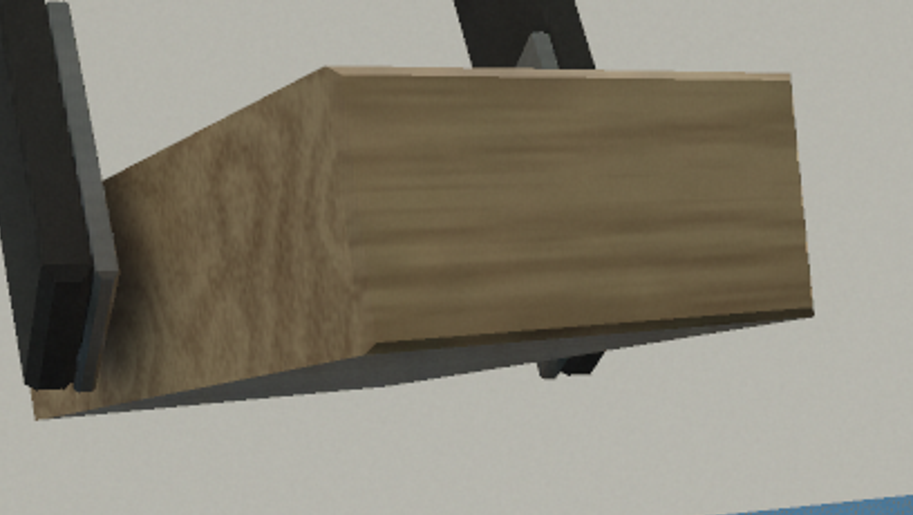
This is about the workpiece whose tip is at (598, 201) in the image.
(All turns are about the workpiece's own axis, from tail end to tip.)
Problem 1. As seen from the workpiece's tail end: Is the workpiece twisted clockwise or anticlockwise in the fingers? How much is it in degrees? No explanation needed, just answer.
4° clockwise
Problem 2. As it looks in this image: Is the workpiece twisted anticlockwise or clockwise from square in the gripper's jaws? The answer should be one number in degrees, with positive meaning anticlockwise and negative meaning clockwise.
4
